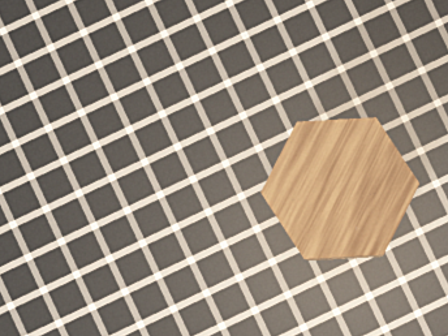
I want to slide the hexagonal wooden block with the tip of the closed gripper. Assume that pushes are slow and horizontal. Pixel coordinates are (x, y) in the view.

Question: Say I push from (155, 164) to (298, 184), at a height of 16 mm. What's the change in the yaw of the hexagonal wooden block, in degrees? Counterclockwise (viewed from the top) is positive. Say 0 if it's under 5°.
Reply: 0
